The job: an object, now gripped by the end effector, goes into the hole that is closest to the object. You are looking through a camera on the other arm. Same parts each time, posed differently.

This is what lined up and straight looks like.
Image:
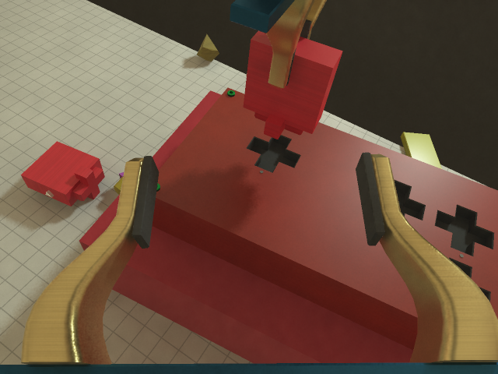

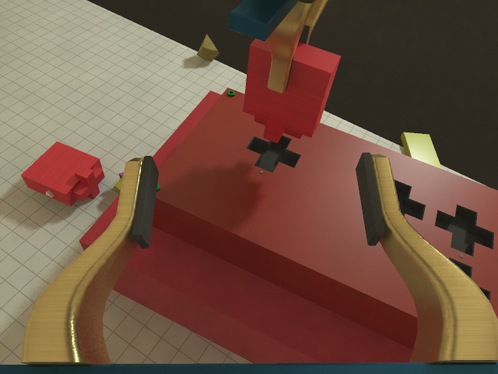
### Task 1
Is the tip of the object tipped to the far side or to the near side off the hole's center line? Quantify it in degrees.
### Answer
0.0°
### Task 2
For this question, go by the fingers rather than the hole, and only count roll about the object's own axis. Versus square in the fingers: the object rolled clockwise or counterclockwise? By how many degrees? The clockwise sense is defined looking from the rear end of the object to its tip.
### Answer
0.0°
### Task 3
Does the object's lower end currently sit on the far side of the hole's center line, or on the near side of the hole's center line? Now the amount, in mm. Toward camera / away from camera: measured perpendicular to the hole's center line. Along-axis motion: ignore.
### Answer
near side, 0.2 mm
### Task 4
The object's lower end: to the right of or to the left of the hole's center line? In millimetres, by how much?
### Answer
right, 0.2 mm
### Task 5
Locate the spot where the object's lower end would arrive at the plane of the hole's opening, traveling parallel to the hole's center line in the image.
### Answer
(273, 151)

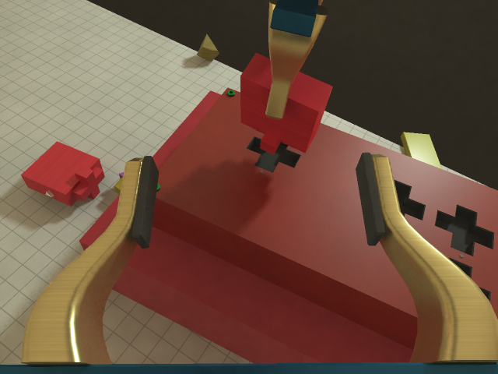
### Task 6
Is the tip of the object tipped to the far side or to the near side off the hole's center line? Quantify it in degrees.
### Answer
far side, 16.2°
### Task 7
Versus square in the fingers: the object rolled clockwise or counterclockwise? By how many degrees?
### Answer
clockwise, 16.1°
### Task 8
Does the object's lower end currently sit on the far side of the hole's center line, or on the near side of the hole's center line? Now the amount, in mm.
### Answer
near side, 0.1 mm
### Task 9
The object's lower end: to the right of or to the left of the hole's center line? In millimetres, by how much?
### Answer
right, 0.1 mm
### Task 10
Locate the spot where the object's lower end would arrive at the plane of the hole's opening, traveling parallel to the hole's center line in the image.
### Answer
(273, 151)
